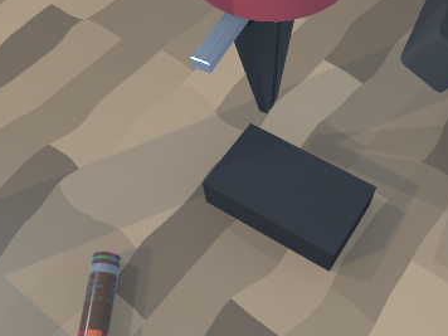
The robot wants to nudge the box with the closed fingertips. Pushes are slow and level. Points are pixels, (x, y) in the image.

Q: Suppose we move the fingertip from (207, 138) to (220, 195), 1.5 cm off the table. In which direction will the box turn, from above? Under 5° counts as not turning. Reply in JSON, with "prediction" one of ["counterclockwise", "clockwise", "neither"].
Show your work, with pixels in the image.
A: In the image, it goes mostly down.
The center of mass is at (288, 194).
The push's line passes left of the center of mass.
Pushing down, left of the center of mass, turns it counterclockwise.
Answer: {"prediction": "counterclockwise"}
